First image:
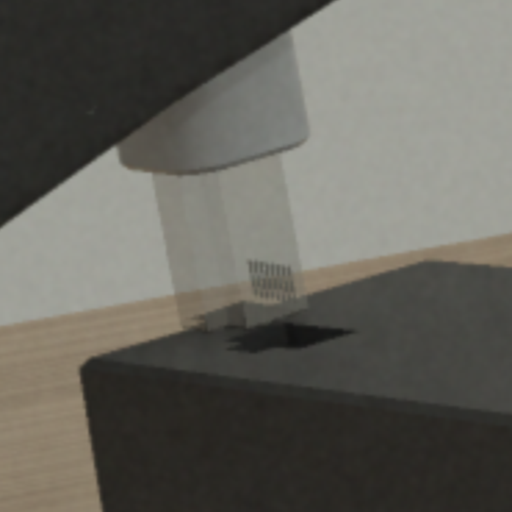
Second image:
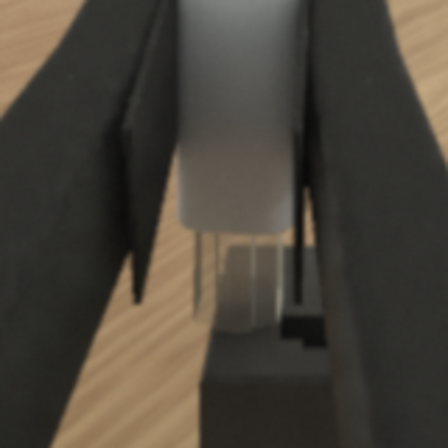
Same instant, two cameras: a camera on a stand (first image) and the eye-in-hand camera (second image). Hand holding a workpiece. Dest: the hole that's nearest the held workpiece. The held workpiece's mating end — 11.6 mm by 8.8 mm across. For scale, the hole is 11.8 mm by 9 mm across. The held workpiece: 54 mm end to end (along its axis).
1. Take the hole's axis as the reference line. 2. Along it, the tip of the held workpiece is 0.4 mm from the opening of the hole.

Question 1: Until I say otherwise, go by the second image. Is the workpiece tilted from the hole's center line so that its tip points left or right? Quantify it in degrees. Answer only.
1° left
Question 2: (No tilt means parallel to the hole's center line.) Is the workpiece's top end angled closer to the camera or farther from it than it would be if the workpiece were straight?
It's angled closer to the camera.
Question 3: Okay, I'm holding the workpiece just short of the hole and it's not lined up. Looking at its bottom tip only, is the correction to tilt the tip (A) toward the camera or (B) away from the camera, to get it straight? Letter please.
A
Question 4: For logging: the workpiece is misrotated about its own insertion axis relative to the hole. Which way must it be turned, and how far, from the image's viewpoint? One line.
counterclockwise 3 degrees
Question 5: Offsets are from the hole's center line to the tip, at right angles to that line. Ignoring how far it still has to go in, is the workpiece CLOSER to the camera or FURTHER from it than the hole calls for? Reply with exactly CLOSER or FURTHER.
FURTHER
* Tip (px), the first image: [246, 315]
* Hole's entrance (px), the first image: [290, 335]
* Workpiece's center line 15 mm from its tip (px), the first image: [215, 154]
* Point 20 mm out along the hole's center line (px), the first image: [255, 113]
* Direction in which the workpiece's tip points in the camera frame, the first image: [0.17, 0.98, 0.12]
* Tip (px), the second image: [238, 312]
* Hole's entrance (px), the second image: [321, 326]
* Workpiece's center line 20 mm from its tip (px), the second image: [240, 178]
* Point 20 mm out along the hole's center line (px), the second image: [323, 187]
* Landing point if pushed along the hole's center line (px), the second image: [238, 315]
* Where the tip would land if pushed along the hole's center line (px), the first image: [246, 319]
